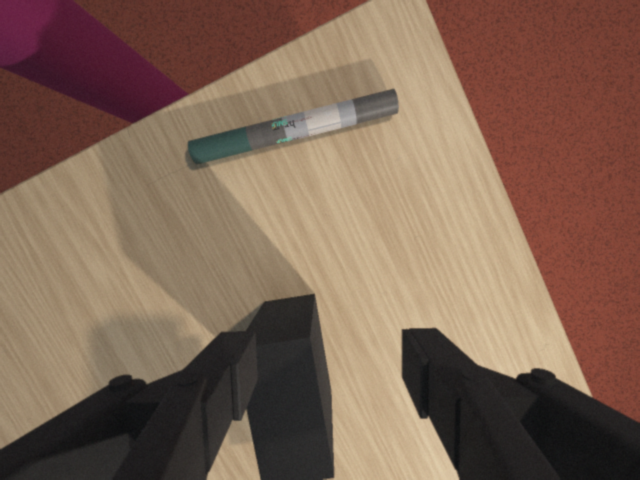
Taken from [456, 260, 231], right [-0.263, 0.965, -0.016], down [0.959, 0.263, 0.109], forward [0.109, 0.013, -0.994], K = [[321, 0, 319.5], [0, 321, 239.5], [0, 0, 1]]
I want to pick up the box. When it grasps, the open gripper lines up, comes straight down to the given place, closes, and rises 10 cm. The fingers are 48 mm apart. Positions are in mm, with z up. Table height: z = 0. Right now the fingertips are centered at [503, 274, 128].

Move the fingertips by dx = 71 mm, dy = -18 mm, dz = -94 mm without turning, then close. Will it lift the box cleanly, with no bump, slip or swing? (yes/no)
no

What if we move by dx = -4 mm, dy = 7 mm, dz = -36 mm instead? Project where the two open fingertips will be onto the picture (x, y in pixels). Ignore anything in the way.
[292, 313] and [400, 311]

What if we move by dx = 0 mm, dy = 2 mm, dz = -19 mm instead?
[271, 333] and [394, 331]

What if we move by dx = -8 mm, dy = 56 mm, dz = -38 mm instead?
[399, 331] and [506, 329]

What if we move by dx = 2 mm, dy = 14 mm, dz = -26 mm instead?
[300, 340] and [416, 338]

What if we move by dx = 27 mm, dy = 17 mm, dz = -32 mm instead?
[295, 388] and [404, 386]

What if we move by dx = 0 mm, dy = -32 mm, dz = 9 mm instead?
[150, 341] and [306, 338]

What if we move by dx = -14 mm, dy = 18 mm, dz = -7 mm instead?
[319, 322] and [456, 320]

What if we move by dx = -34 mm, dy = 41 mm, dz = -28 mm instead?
[386, 273] and [504, 271]
